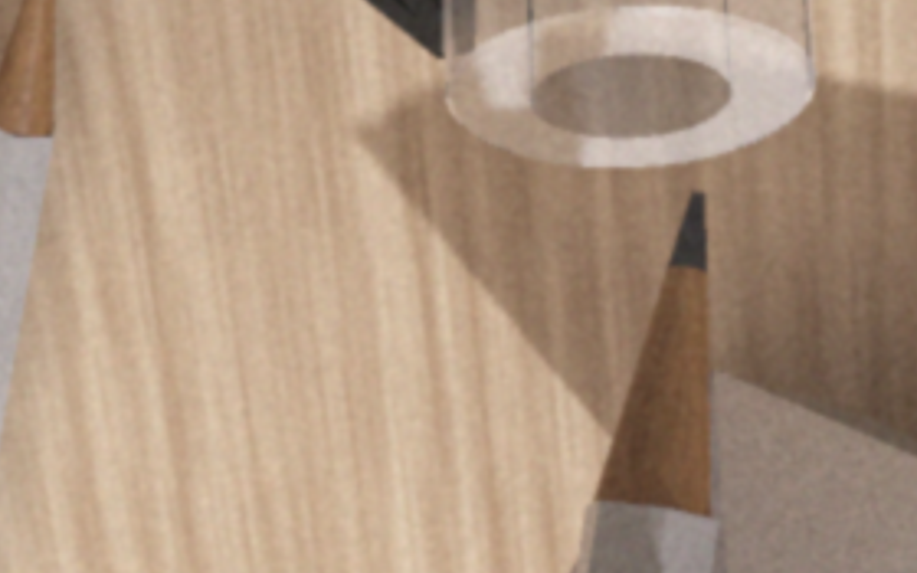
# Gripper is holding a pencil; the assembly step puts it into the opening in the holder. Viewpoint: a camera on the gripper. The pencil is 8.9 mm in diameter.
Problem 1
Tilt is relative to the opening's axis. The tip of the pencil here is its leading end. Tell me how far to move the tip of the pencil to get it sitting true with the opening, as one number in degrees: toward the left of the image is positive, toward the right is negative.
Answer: 11°
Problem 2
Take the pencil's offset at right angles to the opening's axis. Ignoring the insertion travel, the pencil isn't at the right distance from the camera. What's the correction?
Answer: Bring it closer to the camera.
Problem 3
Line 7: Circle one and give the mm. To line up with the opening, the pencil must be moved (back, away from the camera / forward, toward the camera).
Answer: Forward, toward the camera, 13.0 mm
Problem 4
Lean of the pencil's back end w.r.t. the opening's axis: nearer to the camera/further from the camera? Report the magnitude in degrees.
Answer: 8° further
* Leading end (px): (698, 192)
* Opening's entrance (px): (630, 97)
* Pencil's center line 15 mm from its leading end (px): (664, 422)
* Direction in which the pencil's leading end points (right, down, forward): [0.15, -0.98, 0.12]
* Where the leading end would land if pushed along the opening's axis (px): (698, 179)
